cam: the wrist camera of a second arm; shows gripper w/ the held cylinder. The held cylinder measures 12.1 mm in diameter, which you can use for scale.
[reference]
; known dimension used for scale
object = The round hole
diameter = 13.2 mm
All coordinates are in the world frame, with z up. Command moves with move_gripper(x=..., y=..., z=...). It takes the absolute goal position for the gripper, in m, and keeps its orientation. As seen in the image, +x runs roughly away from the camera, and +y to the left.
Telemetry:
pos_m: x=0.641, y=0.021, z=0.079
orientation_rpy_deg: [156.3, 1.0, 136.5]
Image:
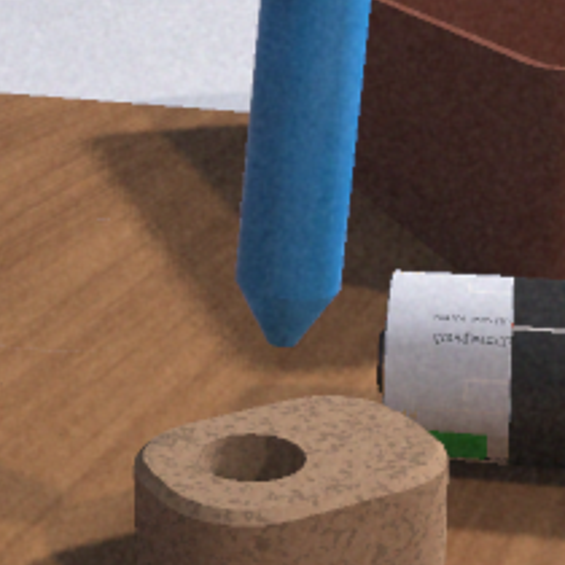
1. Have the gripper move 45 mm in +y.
move_gripper(x=0.641, y=0.066, z=0.079)

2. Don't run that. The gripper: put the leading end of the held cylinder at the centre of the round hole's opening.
move_gripper(x=0.647, y=0.024, z=0.062)
